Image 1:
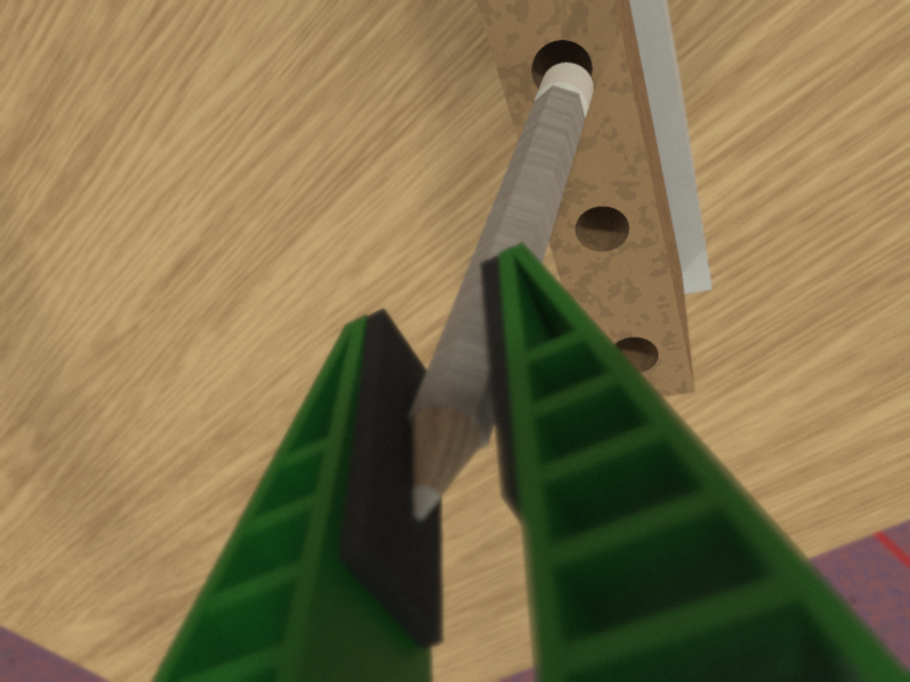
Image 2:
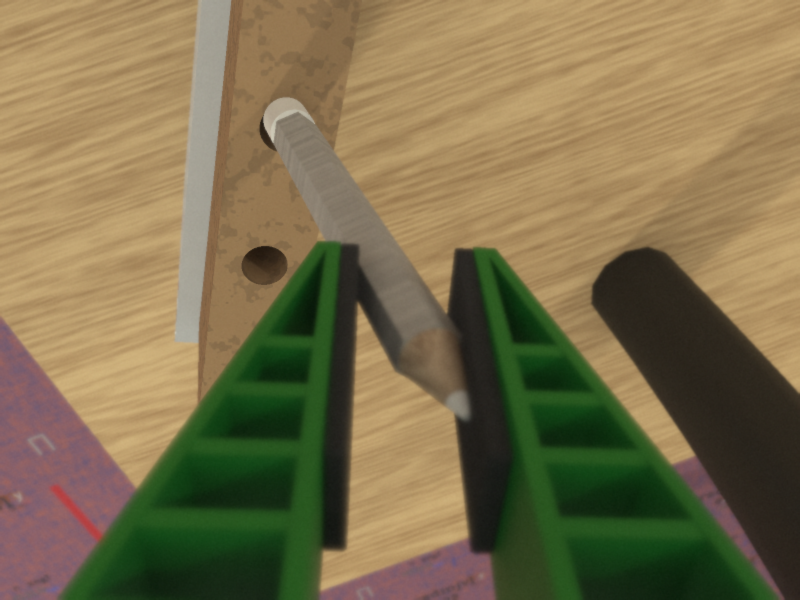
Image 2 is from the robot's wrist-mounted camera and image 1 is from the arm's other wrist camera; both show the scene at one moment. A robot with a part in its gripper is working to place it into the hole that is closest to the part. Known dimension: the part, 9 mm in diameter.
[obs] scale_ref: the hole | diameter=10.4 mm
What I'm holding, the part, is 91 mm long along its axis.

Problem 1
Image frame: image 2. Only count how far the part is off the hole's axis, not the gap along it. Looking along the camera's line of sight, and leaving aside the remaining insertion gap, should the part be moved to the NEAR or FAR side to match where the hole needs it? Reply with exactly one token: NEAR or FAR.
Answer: FAR
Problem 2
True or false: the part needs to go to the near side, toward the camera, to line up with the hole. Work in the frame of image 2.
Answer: False
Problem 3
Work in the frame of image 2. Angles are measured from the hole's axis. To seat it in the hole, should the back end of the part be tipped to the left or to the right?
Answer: left
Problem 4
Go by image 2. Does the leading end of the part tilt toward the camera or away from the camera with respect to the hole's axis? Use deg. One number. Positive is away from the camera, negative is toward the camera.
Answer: -1
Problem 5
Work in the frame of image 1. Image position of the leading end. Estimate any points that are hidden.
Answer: [568, 84]
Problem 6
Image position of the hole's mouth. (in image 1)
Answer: [561, 70]
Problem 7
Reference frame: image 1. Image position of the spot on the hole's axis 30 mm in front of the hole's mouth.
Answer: [551, 151]
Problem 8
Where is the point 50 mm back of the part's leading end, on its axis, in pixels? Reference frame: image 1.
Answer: [507, 259]
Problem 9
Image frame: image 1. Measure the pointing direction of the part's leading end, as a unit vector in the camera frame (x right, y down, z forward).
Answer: [0.25, -0.67, 0.70]
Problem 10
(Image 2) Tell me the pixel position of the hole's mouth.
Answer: [285, 129]
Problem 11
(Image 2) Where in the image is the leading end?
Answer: [284, 117]
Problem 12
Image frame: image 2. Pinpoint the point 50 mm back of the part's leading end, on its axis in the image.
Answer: [355, 234]
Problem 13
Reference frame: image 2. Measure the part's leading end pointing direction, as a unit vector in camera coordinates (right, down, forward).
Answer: [-0.33, -0.54, 0.77]
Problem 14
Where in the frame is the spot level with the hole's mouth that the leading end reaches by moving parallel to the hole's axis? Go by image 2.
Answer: [284, 116]
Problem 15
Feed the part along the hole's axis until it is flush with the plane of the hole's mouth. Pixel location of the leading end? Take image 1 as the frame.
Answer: [568, 83]
